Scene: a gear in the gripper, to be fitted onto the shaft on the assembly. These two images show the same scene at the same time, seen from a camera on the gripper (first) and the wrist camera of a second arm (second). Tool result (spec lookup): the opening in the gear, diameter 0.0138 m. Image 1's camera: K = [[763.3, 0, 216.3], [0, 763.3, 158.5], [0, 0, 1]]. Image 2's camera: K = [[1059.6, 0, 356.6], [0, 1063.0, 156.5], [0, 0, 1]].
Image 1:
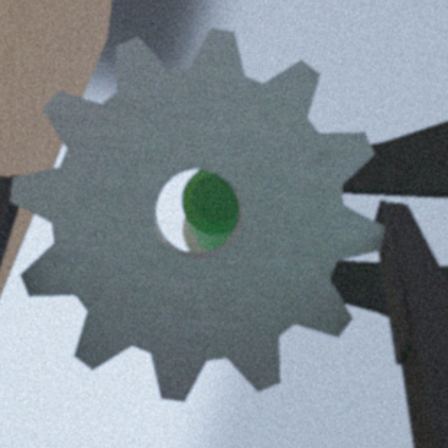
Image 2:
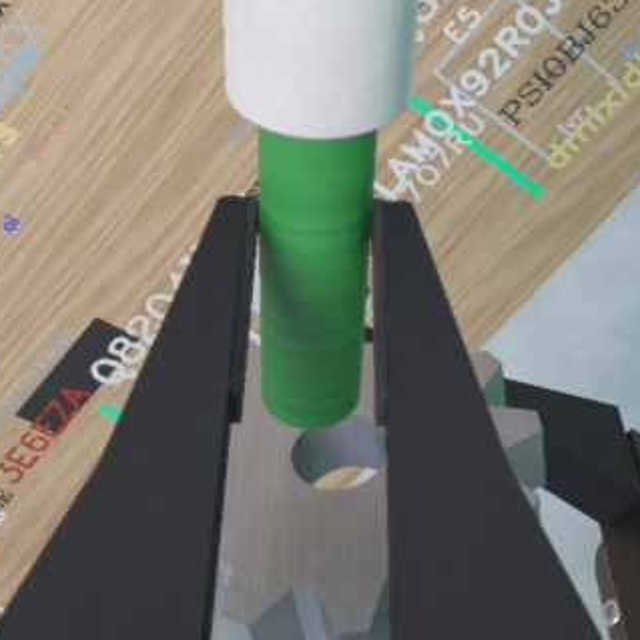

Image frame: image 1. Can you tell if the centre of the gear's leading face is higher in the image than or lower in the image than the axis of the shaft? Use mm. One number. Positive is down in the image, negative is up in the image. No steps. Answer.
4
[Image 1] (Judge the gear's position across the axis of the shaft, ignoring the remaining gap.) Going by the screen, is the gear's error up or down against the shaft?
The error is down on the screen.
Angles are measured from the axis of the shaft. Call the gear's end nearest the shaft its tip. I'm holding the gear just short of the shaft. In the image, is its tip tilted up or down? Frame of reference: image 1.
Up
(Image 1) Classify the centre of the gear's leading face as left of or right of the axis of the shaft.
left
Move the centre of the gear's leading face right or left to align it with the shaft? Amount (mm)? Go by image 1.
2 mm right
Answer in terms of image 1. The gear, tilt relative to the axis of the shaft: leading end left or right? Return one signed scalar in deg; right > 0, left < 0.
-3
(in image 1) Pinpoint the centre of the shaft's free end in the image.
(215, 198)
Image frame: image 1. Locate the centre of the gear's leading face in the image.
(198, 211)
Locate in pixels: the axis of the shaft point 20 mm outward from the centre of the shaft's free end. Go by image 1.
(211, 178)
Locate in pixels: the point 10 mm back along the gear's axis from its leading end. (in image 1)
(198, 213)
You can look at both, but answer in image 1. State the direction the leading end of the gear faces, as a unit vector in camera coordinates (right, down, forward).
[-0.02, 0.03, 1.00]
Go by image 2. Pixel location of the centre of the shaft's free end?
(310, 400)
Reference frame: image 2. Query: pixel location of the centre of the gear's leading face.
(339, 450)
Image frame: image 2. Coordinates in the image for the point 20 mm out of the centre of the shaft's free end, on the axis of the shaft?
(307, 497)
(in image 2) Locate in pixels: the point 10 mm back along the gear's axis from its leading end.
(348, 499)
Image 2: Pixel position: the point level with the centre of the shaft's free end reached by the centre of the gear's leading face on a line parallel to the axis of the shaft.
(342, 388)
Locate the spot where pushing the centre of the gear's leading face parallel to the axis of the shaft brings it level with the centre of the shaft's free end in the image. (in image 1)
(202, 220)
